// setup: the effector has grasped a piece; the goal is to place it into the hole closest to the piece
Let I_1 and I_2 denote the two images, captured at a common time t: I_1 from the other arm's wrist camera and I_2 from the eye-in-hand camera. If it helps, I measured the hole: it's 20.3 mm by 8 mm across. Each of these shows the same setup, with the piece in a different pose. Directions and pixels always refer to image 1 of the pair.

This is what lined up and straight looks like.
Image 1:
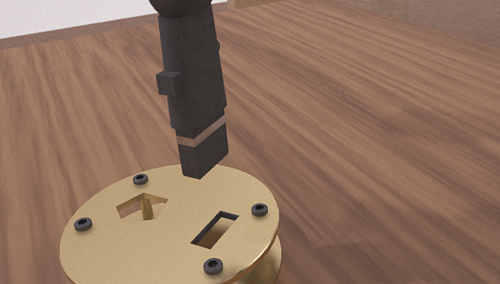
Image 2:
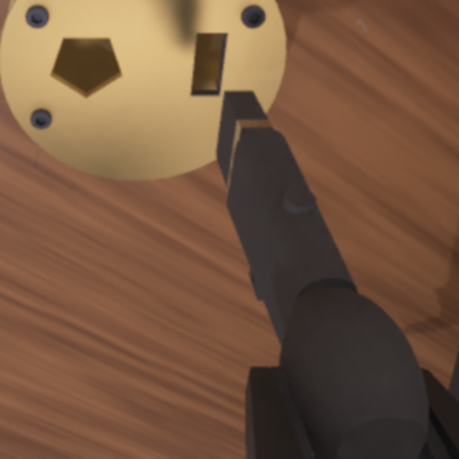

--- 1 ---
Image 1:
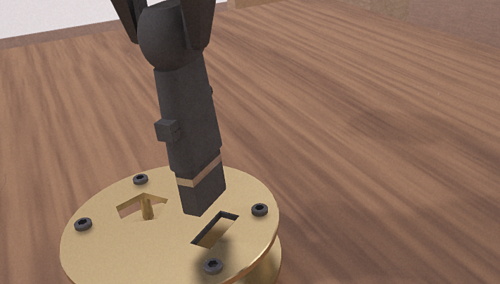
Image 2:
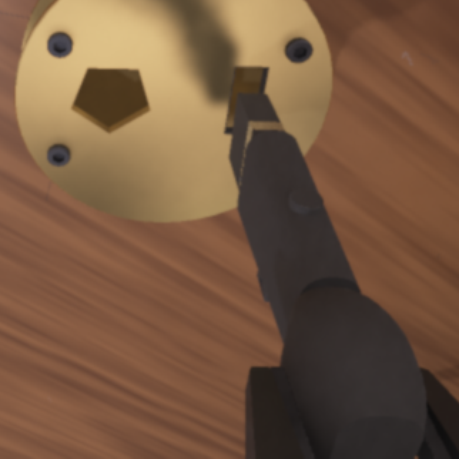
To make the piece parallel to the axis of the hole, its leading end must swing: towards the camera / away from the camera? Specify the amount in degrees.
away, 2°
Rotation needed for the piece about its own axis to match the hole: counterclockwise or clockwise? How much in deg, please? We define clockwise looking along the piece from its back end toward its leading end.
clockwise, 1°
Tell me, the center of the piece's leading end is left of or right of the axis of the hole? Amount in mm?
left, 2.1 mm
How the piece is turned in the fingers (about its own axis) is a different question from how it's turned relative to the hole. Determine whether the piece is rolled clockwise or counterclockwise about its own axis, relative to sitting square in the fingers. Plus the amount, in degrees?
0°
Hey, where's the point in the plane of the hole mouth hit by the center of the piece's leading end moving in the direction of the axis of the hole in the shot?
(209, 226)
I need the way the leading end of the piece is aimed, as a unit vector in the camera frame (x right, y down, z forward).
[0.10, 0.89, 0.44]
